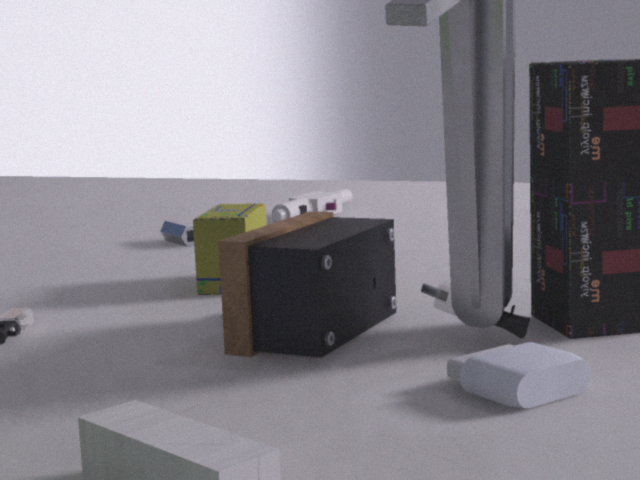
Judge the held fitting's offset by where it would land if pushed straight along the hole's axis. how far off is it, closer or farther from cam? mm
closer, 2 mm
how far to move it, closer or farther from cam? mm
farther, 2 mm
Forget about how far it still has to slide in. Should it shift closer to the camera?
No
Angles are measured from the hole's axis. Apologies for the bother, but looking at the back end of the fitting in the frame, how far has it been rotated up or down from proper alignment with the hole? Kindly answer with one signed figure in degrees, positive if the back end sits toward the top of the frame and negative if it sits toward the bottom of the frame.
-17°
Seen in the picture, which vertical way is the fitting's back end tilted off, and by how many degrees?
Down, 17°
